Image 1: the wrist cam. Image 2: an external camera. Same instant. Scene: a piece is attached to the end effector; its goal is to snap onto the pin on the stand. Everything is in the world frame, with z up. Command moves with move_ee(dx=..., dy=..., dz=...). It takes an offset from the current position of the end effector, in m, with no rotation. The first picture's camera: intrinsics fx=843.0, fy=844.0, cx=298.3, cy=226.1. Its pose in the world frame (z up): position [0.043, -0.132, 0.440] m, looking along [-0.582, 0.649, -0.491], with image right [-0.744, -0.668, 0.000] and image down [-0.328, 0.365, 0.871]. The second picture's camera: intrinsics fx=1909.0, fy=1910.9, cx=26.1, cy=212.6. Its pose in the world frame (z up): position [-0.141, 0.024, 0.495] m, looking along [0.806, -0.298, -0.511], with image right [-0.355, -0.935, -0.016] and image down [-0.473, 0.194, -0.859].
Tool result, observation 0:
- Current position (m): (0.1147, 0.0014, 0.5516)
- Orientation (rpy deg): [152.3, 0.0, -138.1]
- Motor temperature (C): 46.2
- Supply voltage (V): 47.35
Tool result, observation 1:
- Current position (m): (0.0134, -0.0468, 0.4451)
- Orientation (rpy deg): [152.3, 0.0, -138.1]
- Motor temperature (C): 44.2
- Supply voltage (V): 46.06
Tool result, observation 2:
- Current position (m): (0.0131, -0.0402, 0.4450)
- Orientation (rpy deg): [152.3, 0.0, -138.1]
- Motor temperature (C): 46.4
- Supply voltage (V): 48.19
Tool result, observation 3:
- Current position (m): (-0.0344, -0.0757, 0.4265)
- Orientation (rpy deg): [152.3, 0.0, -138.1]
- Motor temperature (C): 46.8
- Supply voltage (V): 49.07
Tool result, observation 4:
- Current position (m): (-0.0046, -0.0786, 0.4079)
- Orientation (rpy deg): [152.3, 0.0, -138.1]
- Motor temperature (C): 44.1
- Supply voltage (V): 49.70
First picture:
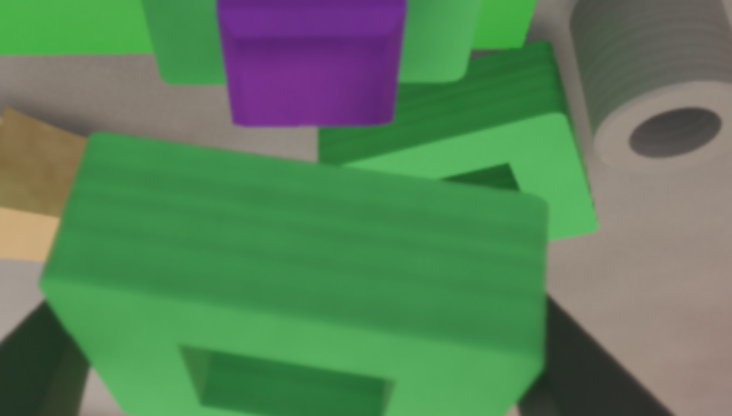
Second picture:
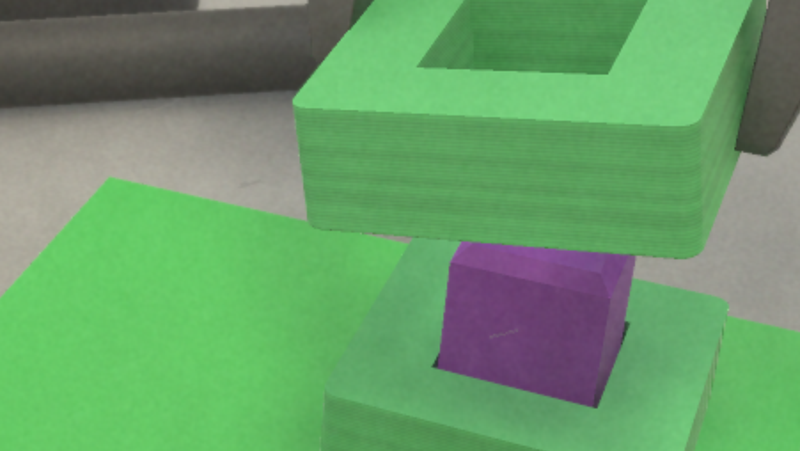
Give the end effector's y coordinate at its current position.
-0.0786 m

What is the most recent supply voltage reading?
49.70 V

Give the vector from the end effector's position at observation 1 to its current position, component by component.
(-0.0180, -0.0318, -0.0372)

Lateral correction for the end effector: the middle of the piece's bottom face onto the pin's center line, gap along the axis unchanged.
move_ee(dx=0.0063, dy=-0.0072, dz=0.0000)
